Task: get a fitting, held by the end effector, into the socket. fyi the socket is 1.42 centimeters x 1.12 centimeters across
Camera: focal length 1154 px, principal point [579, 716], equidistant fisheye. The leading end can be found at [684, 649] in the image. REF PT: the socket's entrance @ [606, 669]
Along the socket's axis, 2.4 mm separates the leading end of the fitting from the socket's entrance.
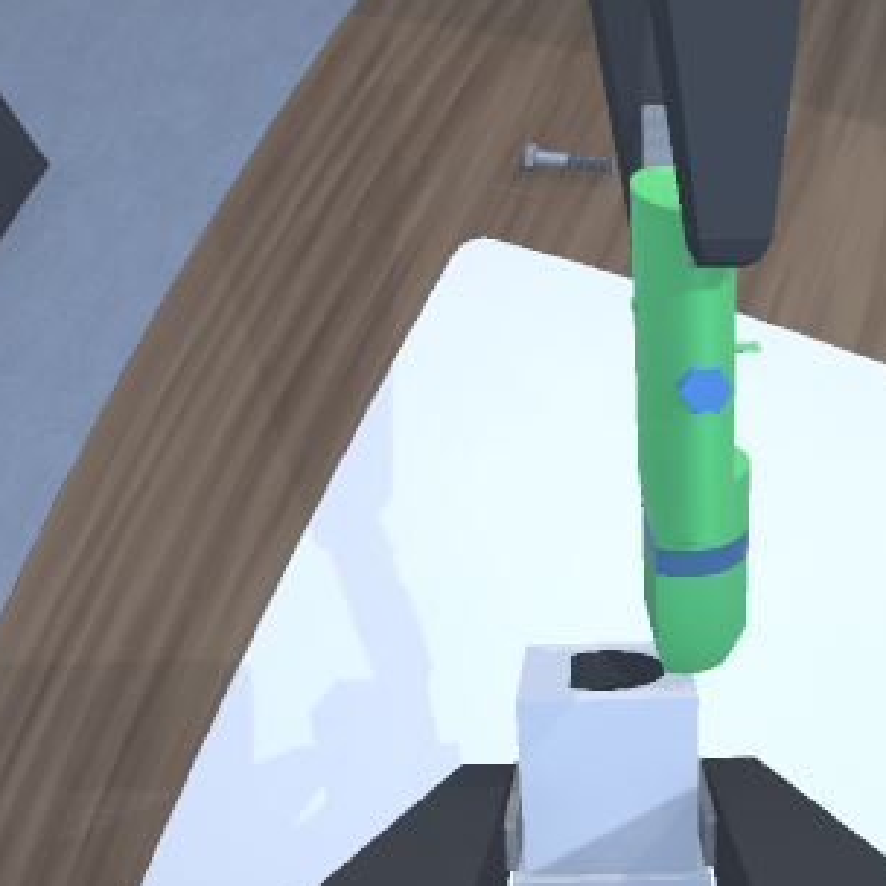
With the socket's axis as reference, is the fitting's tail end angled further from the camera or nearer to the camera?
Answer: Nearer

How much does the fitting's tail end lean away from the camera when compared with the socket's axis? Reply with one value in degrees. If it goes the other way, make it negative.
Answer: -15

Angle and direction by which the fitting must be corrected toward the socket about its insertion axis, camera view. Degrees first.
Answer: 4° clockwise

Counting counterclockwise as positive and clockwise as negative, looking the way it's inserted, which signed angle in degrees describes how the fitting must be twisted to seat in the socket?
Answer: -4°

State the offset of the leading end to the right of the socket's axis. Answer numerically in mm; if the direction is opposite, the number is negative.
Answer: 9

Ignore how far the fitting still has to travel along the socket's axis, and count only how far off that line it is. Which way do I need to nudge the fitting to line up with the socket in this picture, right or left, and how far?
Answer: Left, 9 mm

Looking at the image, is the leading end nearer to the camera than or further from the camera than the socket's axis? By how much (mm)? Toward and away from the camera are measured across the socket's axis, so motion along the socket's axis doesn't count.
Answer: 0 mm

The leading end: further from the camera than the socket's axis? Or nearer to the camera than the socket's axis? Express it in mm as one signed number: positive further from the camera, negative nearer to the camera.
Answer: 0
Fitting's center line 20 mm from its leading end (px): [684, 492]
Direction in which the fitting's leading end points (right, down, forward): [0.05, 0.80, 0.59]
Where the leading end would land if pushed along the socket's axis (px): [684, 669]
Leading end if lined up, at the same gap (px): [605, 649]
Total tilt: 15 degrees
